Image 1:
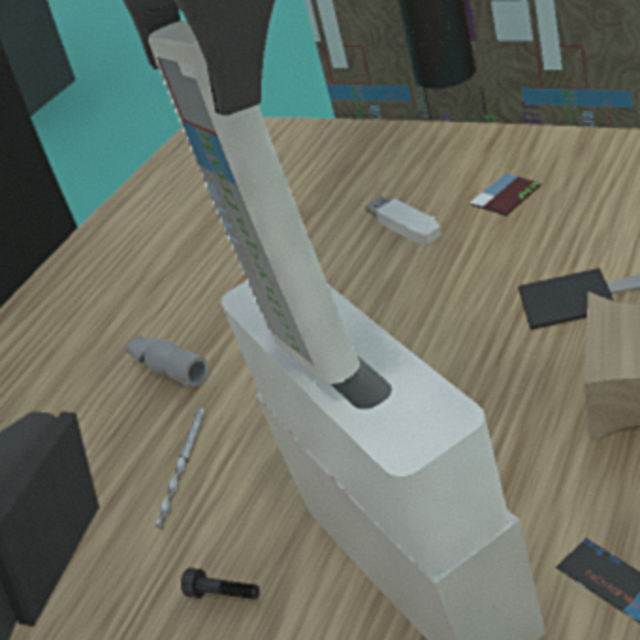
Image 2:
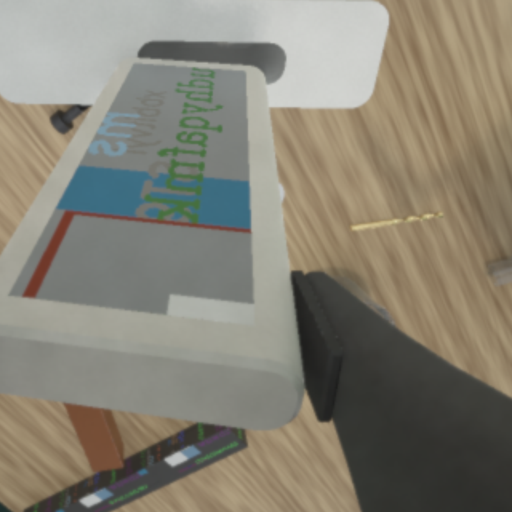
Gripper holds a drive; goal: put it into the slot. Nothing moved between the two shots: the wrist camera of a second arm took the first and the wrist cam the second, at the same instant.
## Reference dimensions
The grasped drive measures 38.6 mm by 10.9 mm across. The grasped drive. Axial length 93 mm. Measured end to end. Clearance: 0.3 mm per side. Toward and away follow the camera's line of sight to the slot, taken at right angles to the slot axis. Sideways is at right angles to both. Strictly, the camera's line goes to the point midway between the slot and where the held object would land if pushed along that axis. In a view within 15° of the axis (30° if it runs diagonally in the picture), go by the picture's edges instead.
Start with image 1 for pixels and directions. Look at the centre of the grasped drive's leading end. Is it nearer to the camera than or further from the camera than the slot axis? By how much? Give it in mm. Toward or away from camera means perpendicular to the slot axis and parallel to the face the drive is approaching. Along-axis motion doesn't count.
4.4 mm further
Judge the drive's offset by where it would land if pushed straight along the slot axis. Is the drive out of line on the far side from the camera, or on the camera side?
On the far side from the camera, 4.4 mm.
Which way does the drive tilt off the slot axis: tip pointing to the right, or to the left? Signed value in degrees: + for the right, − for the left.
3
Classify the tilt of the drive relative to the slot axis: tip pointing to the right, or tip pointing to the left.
right
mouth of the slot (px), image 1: [341, 366]
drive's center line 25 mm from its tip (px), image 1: [282, 276]
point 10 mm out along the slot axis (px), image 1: [331, 339]
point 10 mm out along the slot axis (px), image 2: [216, 76]
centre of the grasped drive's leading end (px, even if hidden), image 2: [189, 80]
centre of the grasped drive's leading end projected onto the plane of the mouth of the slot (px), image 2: [188, 75]
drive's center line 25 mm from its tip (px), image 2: [180, 120]
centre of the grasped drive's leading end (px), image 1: [315, 353]
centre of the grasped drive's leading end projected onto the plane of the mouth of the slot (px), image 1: [319, 363]
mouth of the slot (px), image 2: [211, 63]
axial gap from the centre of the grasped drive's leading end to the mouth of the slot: 3.7 mm
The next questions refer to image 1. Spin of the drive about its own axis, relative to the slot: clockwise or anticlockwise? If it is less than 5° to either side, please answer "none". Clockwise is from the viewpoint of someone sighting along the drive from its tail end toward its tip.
none
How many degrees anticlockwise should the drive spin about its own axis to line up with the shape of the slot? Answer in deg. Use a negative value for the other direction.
0
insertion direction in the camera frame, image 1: [0.13, 0.81, 0.58]
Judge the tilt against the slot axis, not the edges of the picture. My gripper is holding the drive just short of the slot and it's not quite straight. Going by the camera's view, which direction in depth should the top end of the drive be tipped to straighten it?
Toward the camera
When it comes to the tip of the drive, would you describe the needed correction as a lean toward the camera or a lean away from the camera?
Away
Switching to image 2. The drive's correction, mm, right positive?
6.8 mm
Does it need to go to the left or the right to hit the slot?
right
